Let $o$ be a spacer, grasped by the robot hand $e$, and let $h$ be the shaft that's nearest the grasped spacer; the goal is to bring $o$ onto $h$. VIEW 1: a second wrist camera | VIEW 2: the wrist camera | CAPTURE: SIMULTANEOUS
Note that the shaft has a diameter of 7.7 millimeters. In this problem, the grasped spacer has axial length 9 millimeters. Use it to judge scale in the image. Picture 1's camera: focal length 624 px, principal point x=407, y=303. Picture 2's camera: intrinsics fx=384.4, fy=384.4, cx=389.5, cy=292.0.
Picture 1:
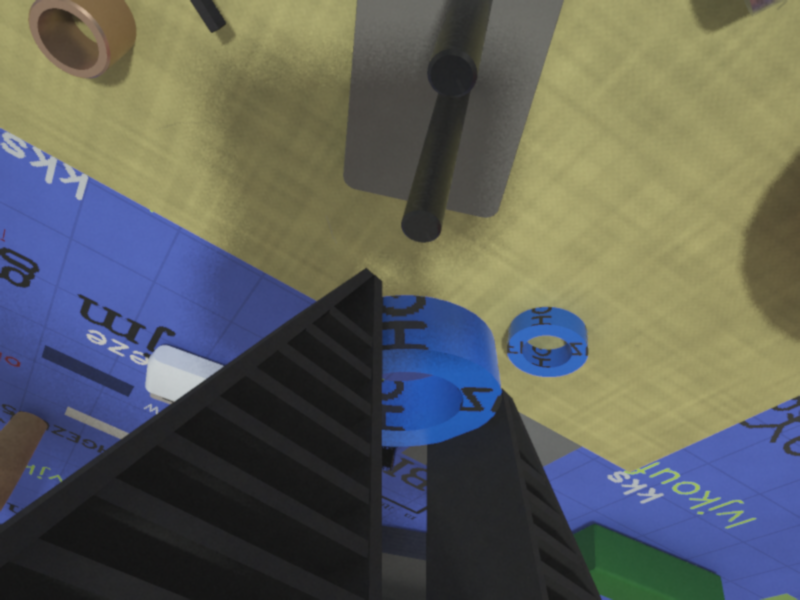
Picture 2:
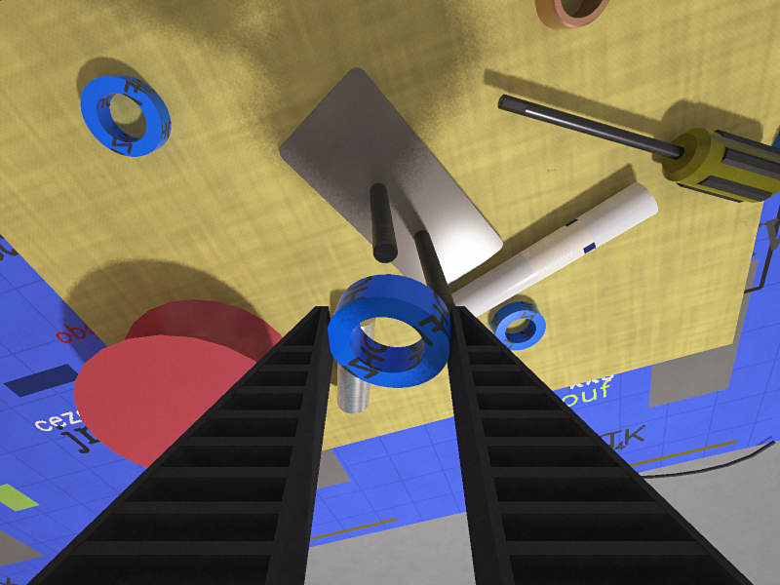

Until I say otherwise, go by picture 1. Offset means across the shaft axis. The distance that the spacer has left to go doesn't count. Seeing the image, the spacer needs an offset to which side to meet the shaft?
The left
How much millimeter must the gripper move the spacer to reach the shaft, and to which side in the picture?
1.7 mm to the left
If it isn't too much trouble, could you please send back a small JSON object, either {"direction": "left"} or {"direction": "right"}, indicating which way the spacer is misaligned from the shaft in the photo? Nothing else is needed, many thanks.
{"direction": "right"}
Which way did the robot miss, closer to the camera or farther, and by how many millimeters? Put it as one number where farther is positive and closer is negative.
-2.2 mm
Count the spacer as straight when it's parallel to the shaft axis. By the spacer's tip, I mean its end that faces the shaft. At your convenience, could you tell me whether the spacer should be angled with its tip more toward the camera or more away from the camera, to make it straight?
Away
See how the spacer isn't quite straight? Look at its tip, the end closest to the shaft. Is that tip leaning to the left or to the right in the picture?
Left
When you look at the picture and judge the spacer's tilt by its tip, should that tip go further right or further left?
The tip should go further right.
